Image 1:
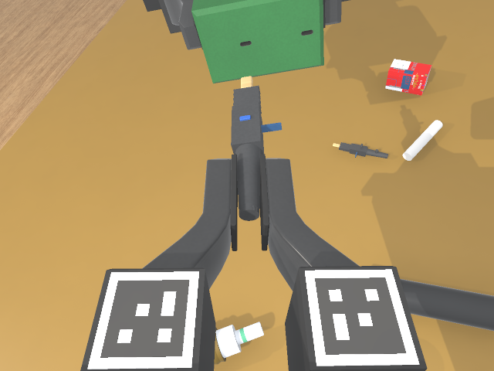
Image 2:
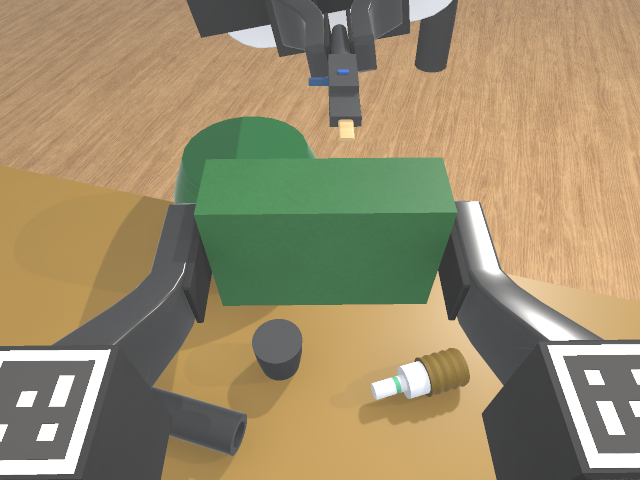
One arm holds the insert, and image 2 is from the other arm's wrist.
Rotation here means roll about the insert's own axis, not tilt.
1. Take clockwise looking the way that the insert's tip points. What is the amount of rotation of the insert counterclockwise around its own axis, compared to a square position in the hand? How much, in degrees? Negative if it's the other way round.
+10
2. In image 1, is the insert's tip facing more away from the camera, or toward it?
away
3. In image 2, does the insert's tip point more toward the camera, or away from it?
toward
